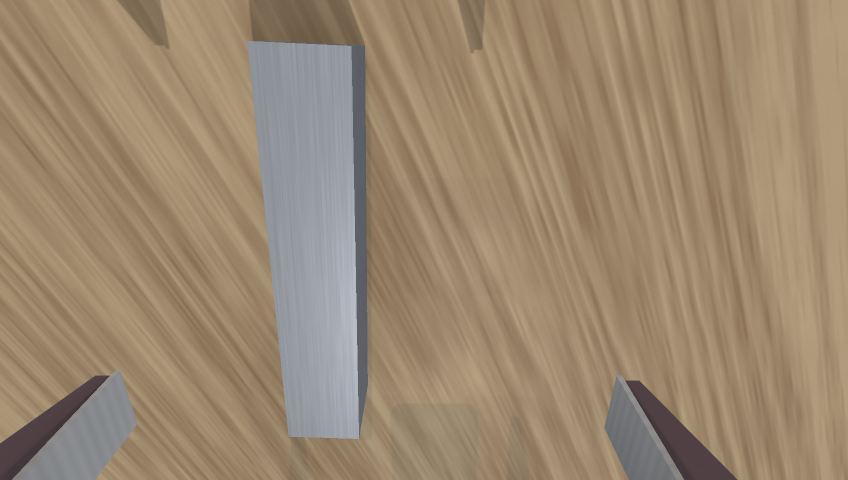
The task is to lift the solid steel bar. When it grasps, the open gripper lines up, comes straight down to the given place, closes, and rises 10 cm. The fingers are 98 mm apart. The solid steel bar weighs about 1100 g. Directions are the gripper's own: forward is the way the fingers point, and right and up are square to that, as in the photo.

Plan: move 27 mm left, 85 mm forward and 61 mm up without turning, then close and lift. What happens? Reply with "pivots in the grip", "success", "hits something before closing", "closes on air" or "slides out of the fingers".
pivots in the grip

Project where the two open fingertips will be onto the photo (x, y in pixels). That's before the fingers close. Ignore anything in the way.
[157, 58] and [460, 62]

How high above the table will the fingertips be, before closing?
12 mm

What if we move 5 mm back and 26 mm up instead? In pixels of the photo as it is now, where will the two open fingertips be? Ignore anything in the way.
[70, 299] and [650, 305]

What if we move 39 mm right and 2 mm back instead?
[317, 405] and [803, 410]

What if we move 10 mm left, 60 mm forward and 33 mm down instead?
[227, 347] and [501, 350]

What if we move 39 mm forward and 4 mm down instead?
[216, 309] and [556, 313]

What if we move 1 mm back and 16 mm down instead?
[145, 457] and [598, 461]

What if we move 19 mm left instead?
[36, 396] and [517, 401]

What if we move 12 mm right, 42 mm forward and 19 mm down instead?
[267, 347] and [585, 350]
